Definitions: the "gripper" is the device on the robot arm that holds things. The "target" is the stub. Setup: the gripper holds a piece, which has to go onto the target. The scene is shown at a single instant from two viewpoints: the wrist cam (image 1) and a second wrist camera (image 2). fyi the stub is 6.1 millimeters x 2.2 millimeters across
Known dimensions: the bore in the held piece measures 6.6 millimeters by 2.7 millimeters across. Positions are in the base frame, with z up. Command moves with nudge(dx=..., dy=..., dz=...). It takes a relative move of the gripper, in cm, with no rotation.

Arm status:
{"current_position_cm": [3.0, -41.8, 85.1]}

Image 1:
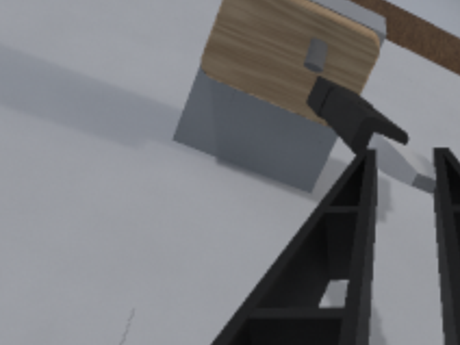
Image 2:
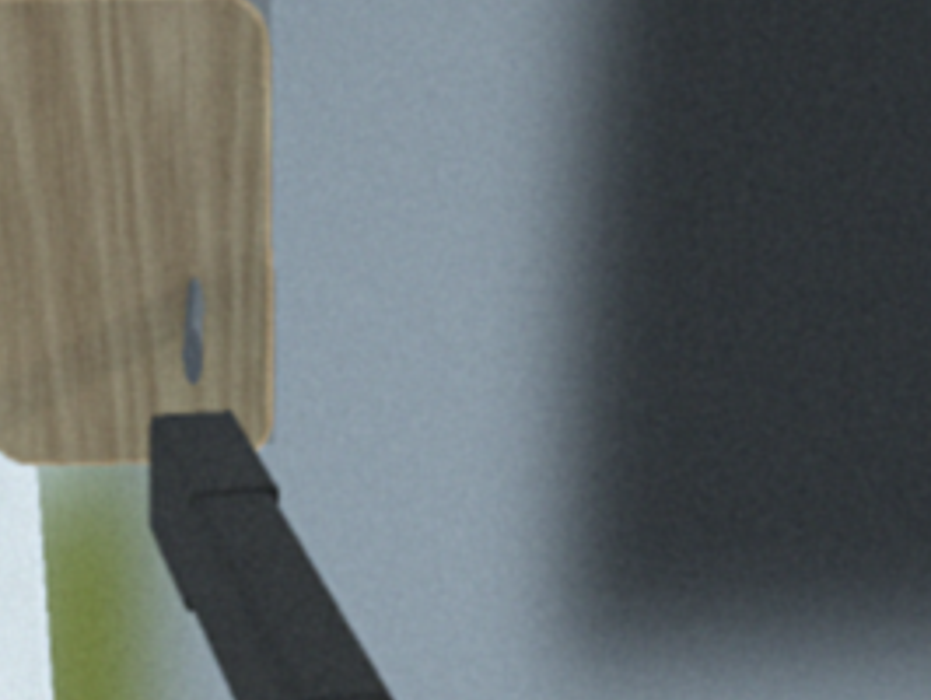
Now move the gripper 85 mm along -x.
nudge(dx=-8.5, dy=0.0, dz=0.0)
